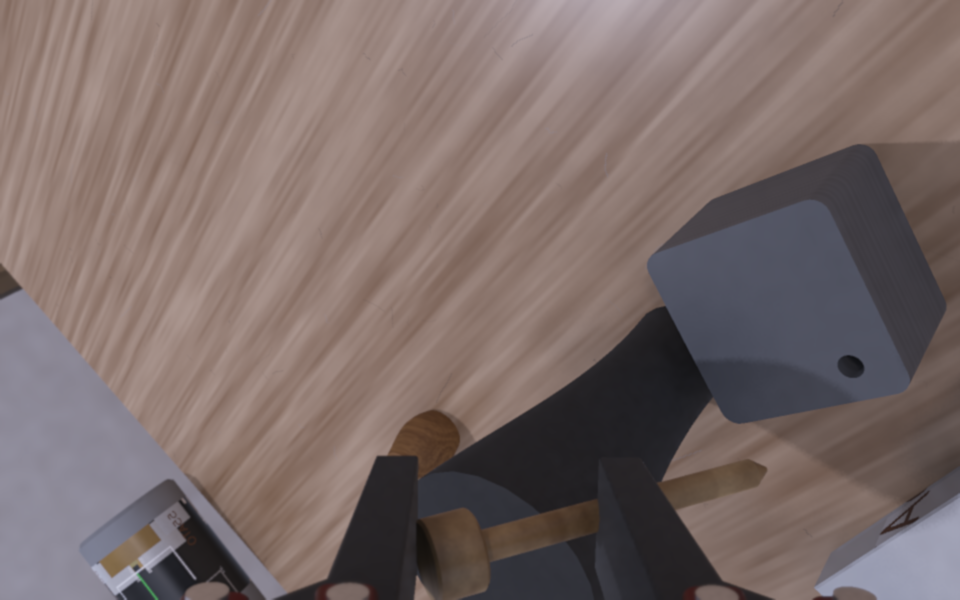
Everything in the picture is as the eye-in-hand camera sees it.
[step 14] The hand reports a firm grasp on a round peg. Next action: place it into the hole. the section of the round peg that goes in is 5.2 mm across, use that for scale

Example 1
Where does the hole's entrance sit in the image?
(850, 366)
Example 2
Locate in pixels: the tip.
(765, 469)
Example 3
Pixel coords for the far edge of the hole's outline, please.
(845, 375)
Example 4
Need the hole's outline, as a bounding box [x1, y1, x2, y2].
[837, 355, 864, 378]
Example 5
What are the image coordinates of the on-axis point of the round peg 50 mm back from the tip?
(506, 540)
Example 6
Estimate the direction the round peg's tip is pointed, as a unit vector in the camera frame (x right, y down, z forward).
[0.93, -0.17, 0.33]
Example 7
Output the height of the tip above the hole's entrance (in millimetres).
40.8 mm
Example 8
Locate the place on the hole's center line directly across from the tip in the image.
(783, 478)
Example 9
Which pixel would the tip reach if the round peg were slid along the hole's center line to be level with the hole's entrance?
(834, 359)
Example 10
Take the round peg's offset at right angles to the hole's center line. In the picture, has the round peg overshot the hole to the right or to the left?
It has overshot to the left.
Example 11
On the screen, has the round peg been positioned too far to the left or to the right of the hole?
It has been positioned too far to the left.
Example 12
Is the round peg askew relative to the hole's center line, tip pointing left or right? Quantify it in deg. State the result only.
right, 34°
